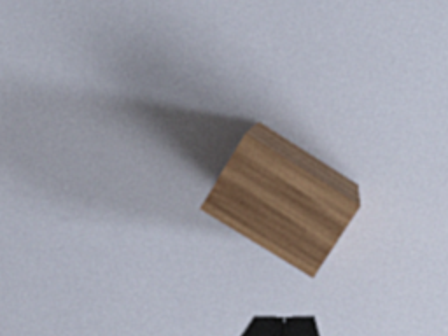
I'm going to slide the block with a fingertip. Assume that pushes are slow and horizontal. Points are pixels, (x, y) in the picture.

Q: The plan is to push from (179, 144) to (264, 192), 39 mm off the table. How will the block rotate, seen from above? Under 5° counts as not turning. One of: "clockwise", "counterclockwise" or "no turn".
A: no turn

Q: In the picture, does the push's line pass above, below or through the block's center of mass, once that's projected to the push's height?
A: Through it

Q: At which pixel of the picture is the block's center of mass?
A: (284, 195)

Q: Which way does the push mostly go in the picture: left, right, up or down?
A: right
